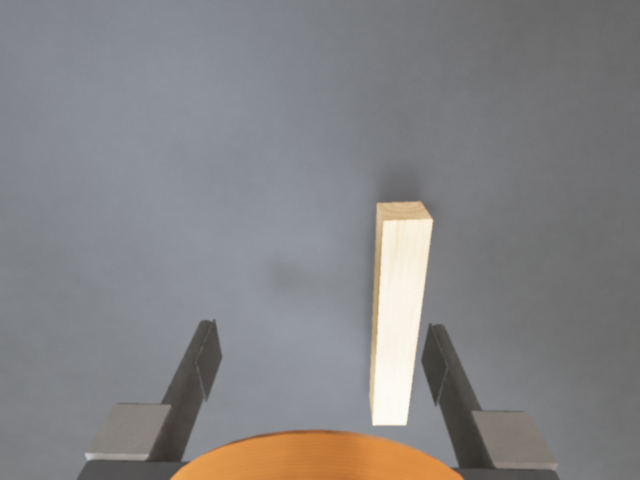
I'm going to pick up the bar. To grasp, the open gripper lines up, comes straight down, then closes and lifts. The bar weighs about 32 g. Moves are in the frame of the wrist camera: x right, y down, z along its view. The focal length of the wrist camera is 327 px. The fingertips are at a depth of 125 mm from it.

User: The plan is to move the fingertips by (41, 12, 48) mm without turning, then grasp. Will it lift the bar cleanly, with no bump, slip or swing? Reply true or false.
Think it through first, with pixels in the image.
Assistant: Open fingertips: (324, 333) and (473, 336)
Their height above the table: 13 mm
Way in: clear.
The fingers overlap it by 6 mm from their tips.
Width at the pads: 20 mm
Once gripped, the pads press on it head-on.
Weight: about 32 g
Center of mass: (393, 329), 0 mm horizontally from the middle of where it's gripped
The pads can hold that.
Answer: true

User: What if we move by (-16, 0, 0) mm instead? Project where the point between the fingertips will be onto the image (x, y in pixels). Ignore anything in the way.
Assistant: (279, 340)

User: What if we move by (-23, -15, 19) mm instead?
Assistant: (269, 294)

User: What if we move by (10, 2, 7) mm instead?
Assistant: (346, 340)

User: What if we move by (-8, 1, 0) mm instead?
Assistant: (301, 343)

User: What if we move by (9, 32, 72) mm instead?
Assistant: (335, 356)

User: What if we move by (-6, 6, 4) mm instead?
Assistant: (305, 353)
